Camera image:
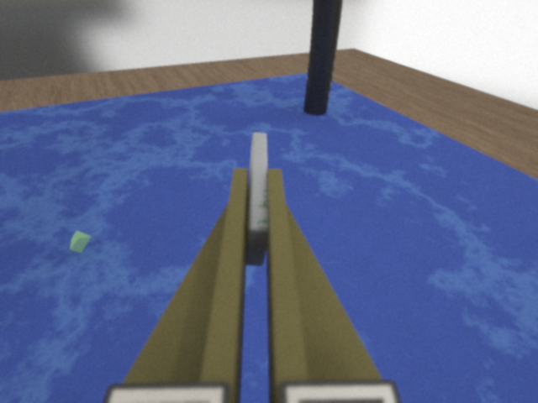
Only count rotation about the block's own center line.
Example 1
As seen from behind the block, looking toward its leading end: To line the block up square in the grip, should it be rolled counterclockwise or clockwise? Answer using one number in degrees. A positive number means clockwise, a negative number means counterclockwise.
-5
